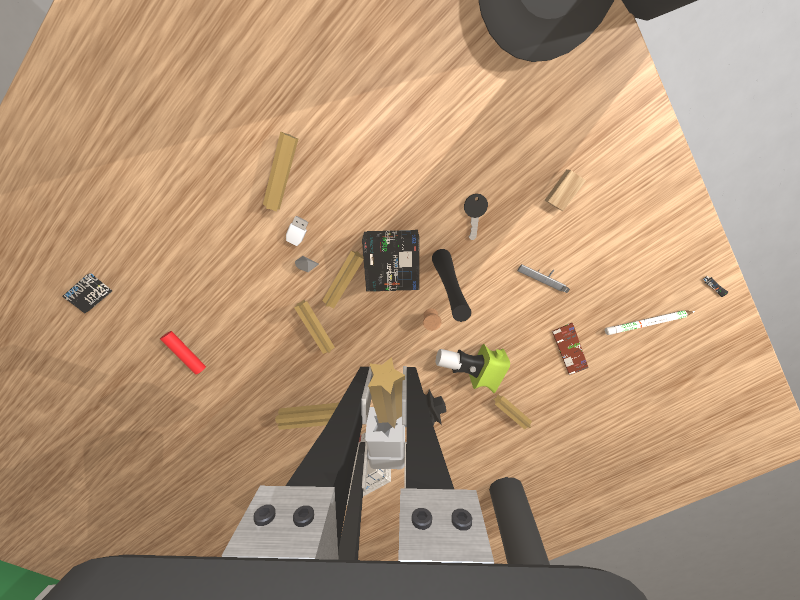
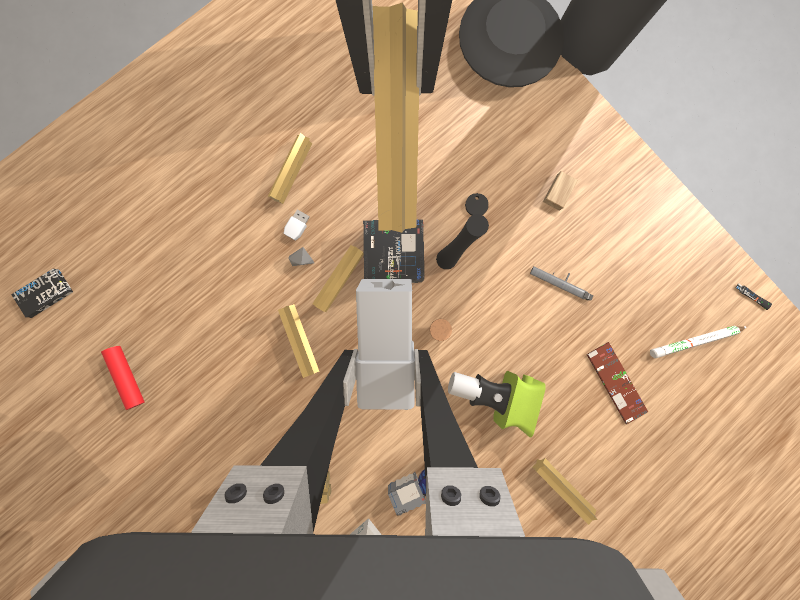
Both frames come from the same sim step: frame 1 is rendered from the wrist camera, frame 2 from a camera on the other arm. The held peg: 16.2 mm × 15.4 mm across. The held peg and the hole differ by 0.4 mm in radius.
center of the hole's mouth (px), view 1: x=384, y=423
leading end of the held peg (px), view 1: x=390, y=414
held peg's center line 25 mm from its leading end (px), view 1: x=389, y=403
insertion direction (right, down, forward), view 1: [0.01, 0.67, 0.75]
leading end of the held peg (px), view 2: x=395, y=227
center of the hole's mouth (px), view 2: x=385, y=284
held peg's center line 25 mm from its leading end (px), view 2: x=395, y=162
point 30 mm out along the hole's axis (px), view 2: x=384, y=216
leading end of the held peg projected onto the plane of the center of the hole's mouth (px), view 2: x=396, y=287
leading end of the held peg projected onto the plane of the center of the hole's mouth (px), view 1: x=391, y=430

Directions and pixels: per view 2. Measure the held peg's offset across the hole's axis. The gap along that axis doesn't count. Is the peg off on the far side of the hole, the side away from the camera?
No

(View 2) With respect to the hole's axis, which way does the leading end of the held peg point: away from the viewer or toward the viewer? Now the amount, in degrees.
away, 10 deg

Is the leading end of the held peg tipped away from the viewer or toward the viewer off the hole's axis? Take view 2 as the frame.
away

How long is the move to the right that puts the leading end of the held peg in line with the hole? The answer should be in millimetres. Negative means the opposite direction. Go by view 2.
-4.9

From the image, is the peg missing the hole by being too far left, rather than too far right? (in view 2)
No

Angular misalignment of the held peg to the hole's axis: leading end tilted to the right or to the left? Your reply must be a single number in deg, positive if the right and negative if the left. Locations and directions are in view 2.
0

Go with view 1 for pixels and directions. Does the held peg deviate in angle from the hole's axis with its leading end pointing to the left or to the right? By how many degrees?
right, 1 deg
